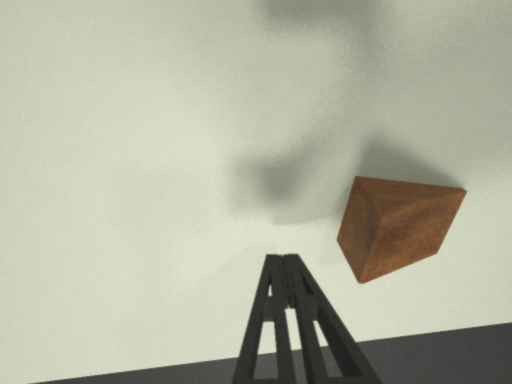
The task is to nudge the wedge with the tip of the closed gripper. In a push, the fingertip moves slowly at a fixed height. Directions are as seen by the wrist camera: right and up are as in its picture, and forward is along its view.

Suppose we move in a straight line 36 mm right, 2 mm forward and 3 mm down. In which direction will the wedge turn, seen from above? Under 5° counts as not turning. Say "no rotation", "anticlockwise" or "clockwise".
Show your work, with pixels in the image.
The push goes from (282, 258) to (372, 266).
In the image, it goes mostly right.
The center of mass is at (393, 225). Projected to the push's height, it's at (410, 243).
The push's line passes below the center of mass.
Pushing right, below the center of mass, turns it counterclockwise.
Answer: anticlockwise

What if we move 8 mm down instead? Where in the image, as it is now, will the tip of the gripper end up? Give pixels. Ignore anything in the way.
(282, 279)
